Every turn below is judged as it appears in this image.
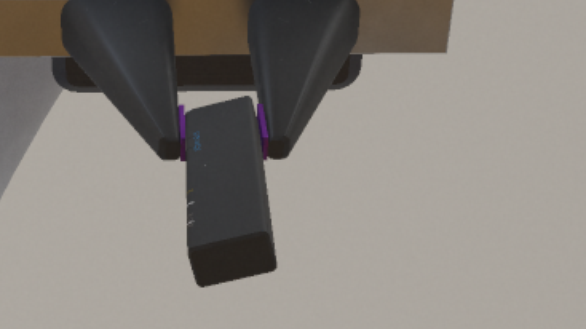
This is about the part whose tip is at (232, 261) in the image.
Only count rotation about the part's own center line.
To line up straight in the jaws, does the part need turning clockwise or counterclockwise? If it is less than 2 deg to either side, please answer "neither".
clockwise
